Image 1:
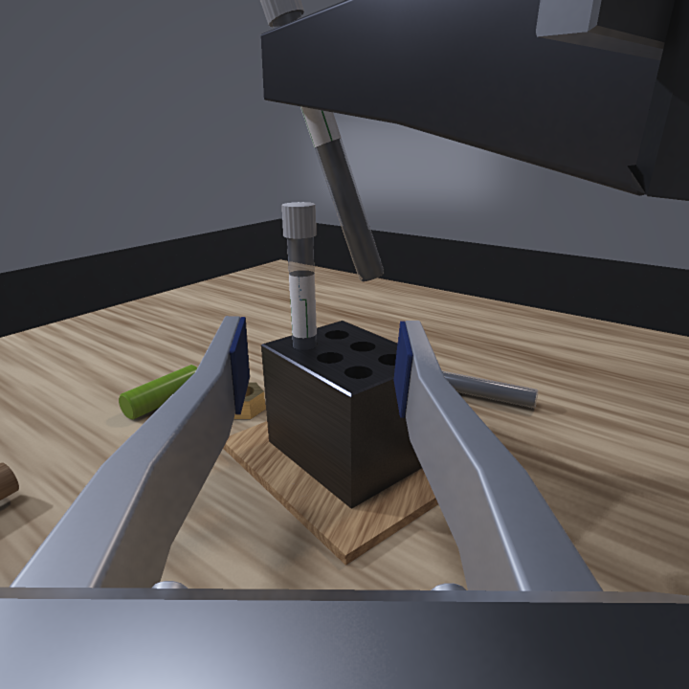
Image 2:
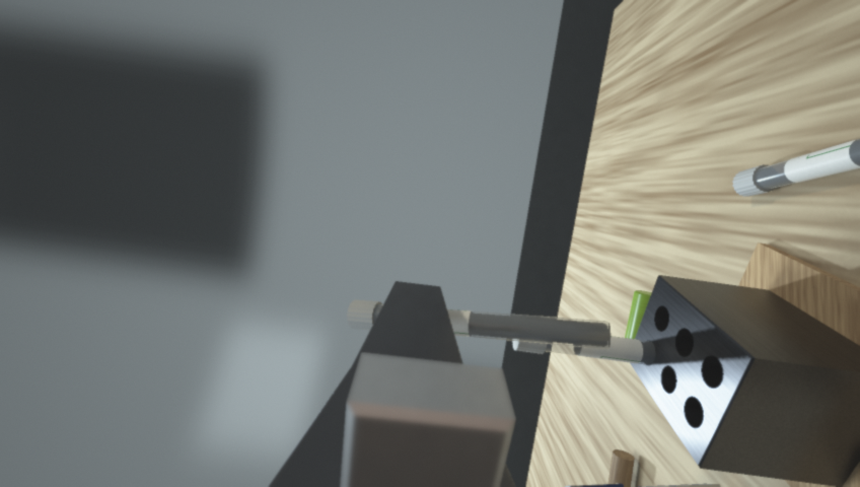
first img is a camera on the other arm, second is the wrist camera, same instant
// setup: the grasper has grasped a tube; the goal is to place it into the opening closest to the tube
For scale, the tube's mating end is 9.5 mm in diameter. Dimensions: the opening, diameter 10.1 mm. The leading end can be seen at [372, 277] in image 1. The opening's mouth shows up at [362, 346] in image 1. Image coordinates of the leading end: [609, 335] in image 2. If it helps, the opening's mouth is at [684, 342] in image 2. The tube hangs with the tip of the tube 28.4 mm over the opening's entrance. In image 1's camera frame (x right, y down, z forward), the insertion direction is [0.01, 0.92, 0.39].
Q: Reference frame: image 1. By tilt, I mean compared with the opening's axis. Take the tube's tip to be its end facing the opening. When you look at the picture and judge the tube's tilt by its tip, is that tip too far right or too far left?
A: The tip is too far right.
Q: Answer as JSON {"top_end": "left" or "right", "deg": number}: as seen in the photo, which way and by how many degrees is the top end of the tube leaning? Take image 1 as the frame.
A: {"top_end": "left", "deg": 19}
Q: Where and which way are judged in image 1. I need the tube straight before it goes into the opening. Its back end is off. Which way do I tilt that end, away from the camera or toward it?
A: Toward the camera.
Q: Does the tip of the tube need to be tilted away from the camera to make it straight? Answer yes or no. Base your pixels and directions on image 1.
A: yes
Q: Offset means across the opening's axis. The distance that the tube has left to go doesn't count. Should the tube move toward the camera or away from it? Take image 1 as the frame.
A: away
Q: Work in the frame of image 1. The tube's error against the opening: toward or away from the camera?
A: Toward
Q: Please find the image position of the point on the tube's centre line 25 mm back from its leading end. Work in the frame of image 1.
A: [350, 210]
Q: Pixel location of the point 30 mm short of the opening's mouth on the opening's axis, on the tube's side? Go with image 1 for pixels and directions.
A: [363, 271]
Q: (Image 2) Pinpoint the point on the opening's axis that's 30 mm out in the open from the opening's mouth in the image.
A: [599, 330]
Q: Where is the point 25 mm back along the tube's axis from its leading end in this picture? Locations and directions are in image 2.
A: [533, 329]
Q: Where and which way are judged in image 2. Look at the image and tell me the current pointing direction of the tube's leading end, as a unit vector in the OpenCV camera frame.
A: [0.95, 0.02, -0.30]
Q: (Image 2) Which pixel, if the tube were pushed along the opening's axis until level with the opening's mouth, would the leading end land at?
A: [691, 346]
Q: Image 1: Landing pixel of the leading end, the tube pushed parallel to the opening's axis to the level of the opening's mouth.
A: [371, 348]
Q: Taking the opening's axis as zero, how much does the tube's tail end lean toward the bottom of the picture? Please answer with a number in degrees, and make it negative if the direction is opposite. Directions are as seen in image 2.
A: 3
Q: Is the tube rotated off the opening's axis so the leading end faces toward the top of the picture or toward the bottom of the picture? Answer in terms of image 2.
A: up
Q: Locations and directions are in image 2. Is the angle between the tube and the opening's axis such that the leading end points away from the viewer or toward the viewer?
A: toward
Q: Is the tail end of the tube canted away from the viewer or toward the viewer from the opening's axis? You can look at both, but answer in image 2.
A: away
